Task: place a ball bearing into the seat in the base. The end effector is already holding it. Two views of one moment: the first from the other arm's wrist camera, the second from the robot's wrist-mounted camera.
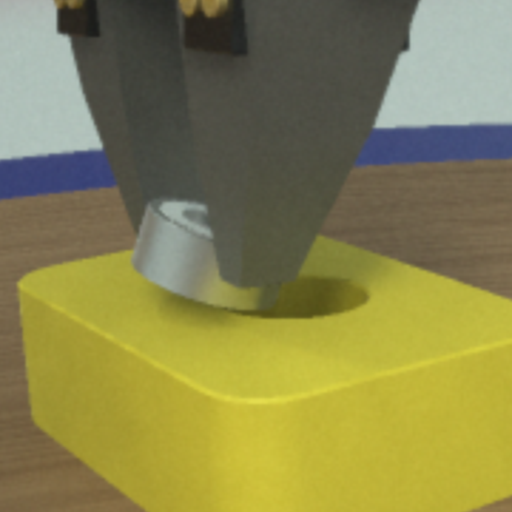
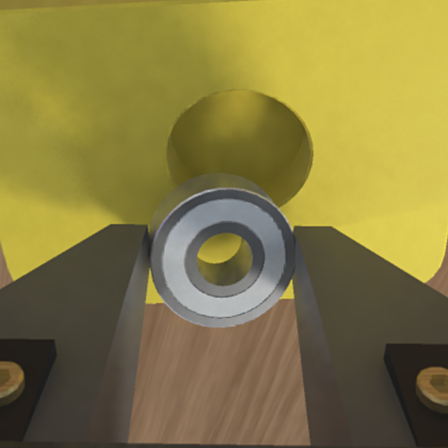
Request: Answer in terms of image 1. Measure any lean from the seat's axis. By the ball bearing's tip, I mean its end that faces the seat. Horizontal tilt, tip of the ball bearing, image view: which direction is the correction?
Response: Right

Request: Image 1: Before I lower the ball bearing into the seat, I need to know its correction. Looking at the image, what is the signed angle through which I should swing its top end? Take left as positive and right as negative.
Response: 20°

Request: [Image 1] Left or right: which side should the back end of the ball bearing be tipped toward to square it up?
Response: Left

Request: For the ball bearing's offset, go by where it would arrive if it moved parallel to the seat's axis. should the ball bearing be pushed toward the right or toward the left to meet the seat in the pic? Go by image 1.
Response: toward the right

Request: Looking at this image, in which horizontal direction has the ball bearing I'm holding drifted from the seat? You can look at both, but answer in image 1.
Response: To the left.

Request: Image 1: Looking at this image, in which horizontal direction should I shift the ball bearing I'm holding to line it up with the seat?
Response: To the right.

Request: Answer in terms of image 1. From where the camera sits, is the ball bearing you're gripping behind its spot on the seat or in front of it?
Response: In front

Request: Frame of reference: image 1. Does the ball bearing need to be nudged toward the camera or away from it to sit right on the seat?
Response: Away from it

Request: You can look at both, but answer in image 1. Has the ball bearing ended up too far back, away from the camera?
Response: No
